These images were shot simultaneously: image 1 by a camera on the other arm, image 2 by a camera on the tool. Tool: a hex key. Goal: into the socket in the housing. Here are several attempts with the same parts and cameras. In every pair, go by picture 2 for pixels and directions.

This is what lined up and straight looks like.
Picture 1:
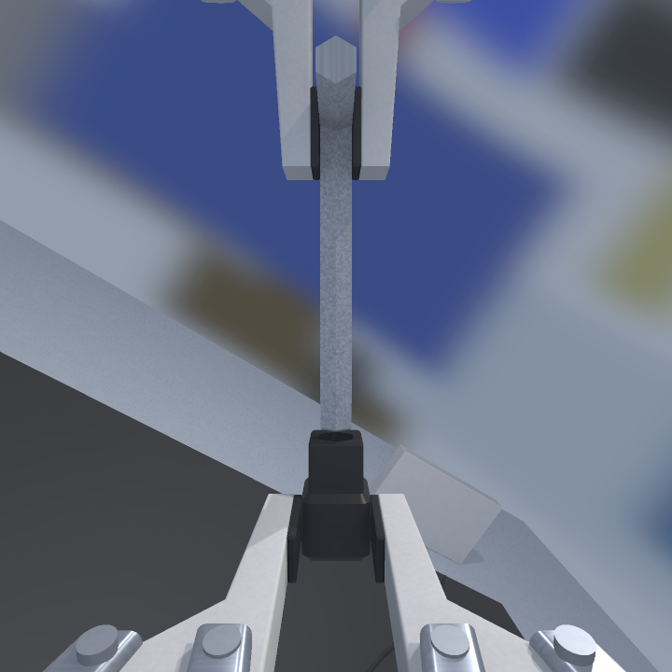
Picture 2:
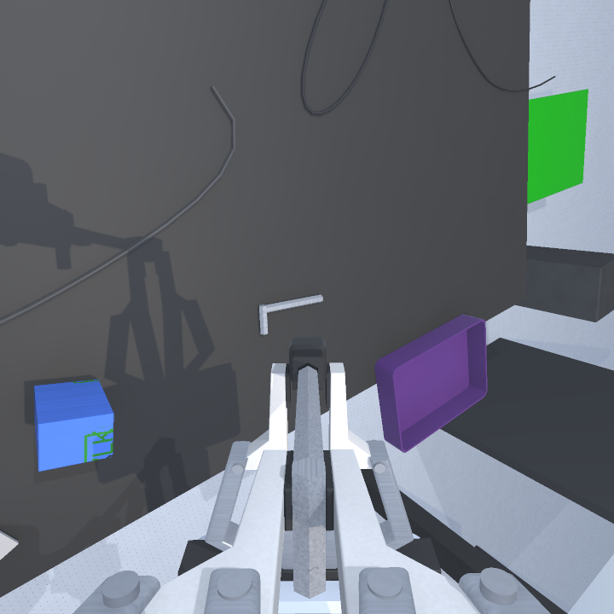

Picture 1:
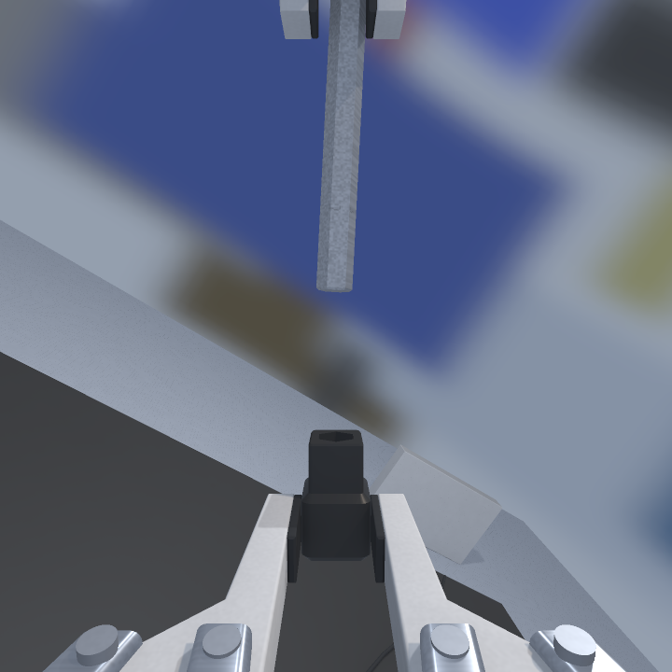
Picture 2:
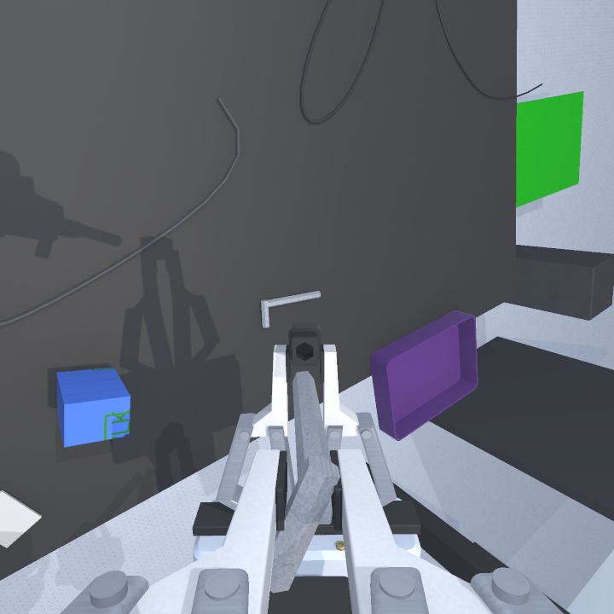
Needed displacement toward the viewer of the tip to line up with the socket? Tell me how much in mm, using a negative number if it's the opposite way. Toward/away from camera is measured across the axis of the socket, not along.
1

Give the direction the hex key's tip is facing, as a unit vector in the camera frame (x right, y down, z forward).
[-0.05, -0.15, 0.99]

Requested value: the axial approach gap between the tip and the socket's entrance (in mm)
31 mm

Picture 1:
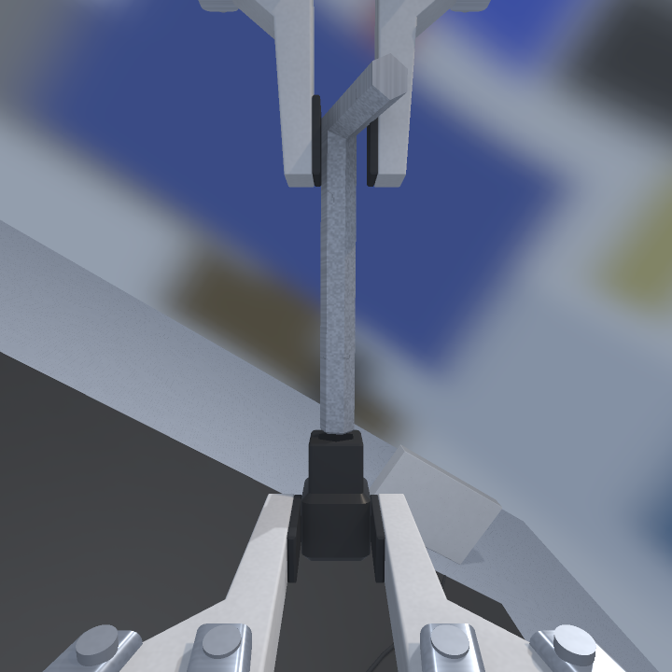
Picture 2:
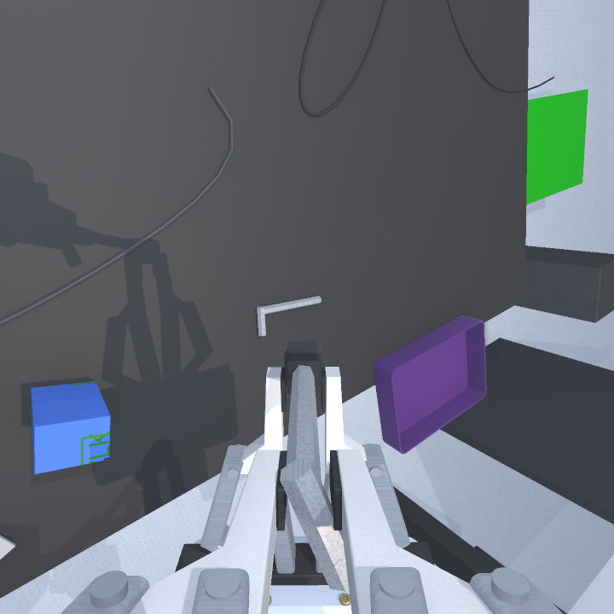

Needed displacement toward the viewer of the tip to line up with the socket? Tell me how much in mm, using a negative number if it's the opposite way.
-2

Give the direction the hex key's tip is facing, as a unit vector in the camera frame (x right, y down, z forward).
[-0.01, -0.19, 0.98]

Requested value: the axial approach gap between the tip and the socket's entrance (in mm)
1 mm

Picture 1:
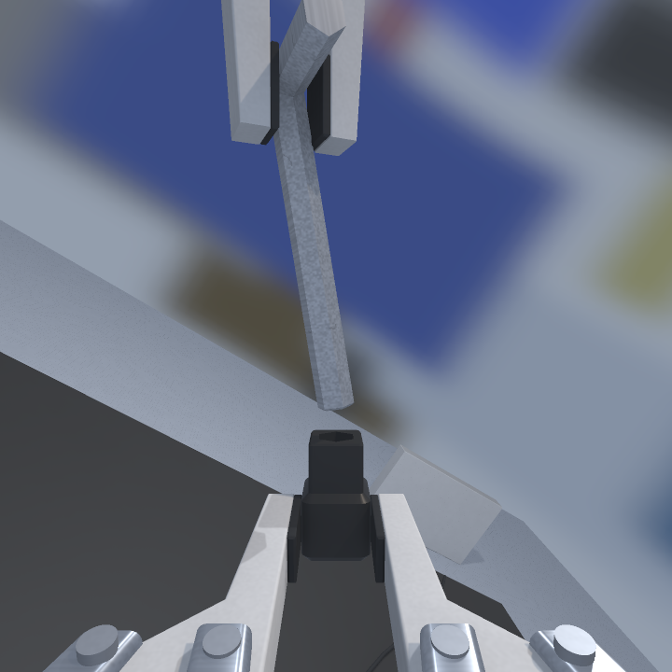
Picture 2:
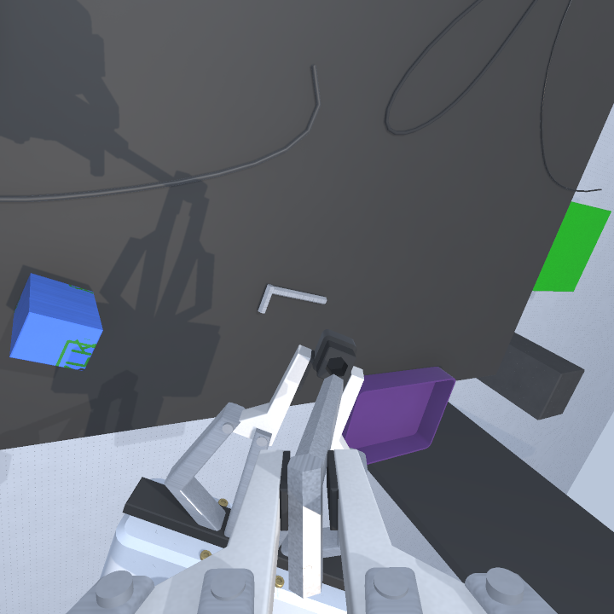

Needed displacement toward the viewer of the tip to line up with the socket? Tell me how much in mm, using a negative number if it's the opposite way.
3

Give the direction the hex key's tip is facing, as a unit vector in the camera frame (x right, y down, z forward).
[0.15, -0.12, 0.98]

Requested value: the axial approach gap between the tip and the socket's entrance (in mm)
7 mm
